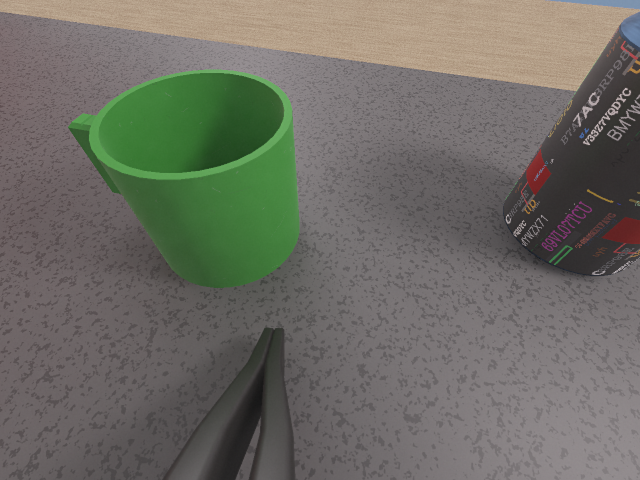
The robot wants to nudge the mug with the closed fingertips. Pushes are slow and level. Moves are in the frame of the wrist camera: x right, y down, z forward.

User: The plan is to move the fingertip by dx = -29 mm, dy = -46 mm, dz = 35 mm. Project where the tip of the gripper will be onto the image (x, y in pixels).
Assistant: (231, 246)

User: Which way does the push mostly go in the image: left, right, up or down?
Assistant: up

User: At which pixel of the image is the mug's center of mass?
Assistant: (210, 189)

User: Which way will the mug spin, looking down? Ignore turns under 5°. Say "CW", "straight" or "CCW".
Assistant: straight
